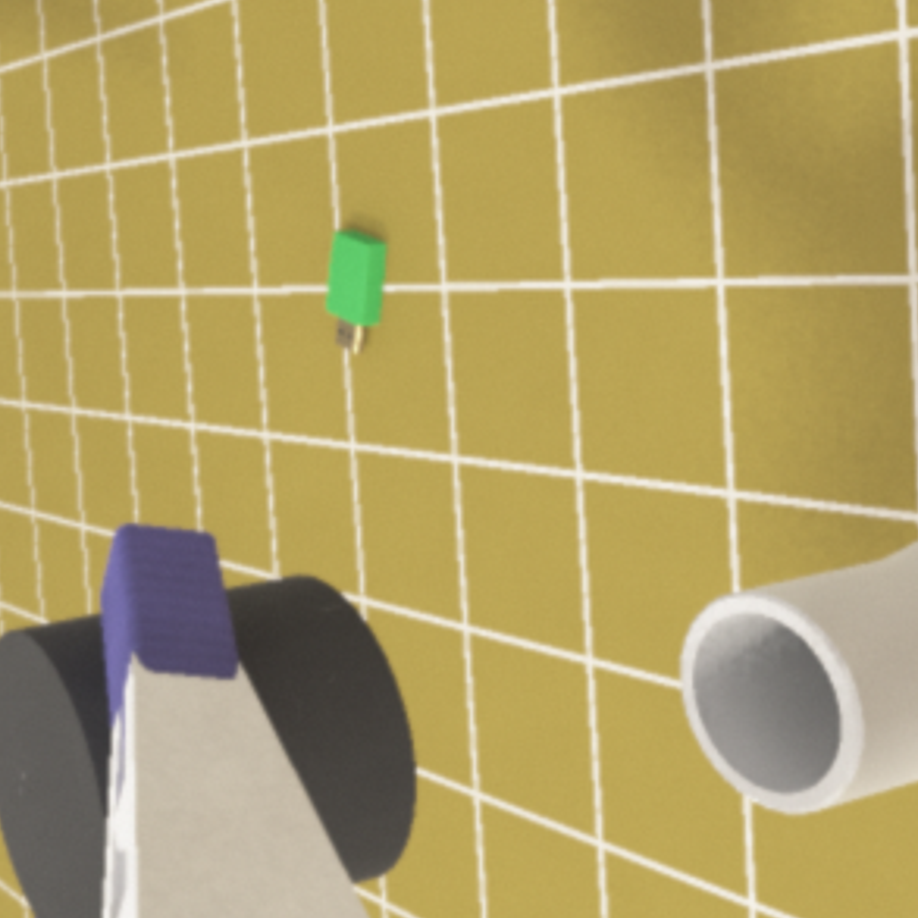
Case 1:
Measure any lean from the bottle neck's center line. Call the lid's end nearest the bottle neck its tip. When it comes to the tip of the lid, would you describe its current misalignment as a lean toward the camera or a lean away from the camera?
Toward

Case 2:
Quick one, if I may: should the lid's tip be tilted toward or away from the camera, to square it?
Away

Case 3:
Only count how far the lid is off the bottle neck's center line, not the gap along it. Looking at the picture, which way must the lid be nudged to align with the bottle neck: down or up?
Down

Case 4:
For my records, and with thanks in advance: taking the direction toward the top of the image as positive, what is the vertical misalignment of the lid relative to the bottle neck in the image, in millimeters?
+6 mm
